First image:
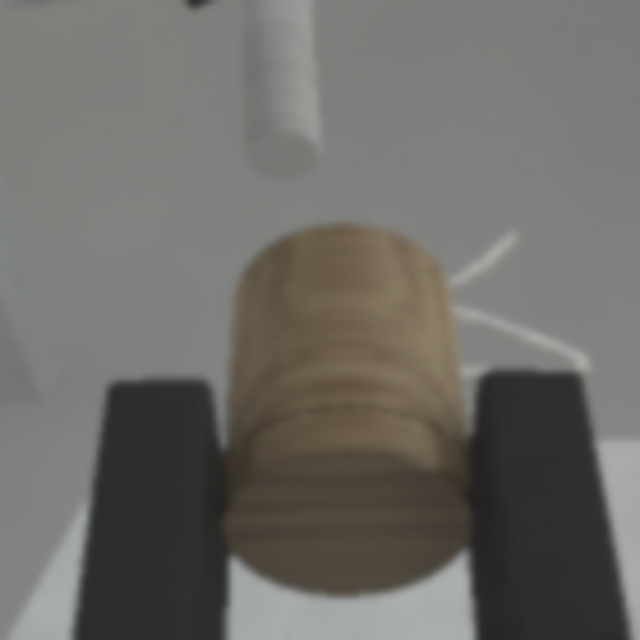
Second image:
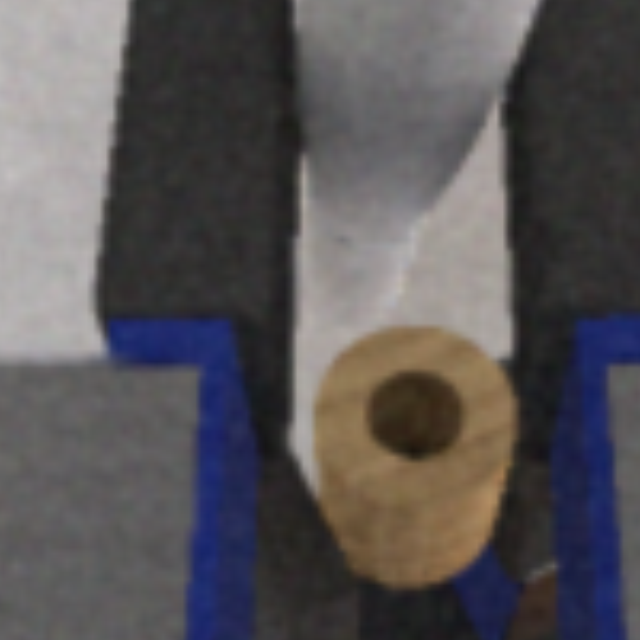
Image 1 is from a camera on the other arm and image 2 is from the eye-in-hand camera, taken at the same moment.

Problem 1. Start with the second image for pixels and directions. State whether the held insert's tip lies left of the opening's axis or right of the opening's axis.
left

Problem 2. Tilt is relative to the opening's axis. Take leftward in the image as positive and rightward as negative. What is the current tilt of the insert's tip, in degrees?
4.1°

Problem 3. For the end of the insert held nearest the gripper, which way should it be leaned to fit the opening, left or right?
left

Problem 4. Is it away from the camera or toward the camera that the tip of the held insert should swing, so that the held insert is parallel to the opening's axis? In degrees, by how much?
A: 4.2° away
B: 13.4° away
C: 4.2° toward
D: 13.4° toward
D

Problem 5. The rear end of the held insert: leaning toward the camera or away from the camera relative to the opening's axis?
toward
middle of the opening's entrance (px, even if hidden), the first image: (342, 308)
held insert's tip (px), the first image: (282, 156)
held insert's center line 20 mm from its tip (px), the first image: (276, 30)
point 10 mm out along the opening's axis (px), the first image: (340, 235)
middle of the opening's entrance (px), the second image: (415, 414)
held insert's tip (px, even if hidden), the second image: (349, 278)
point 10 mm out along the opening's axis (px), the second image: (420, 368)
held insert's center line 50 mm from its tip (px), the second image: (412, 12)
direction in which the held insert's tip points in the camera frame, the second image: [-0.08, 0.40, 0.91]
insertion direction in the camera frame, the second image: [-0.03, 0.61, 0.80]
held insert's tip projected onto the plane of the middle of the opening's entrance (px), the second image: (347, 414)
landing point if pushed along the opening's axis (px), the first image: (277, 331)

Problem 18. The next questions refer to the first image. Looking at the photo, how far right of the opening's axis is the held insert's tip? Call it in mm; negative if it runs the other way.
-5.8

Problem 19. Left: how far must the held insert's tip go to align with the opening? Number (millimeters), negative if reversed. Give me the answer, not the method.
-5.8
